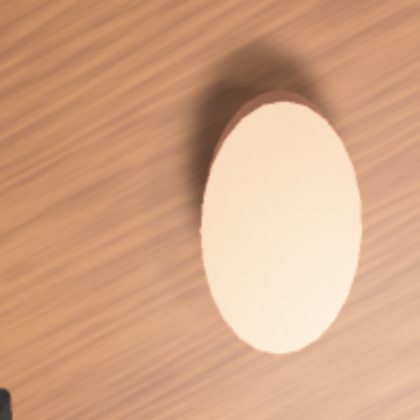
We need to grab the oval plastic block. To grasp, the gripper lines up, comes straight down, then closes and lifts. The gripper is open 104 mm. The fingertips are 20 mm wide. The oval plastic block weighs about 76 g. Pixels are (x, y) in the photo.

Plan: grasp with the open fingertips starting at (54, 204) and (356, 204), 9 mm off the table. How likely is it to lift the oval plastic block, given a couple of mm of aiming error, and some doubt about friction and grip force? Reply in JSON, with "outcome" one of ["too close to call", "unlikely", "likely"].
{"outcome": "too close to call"}
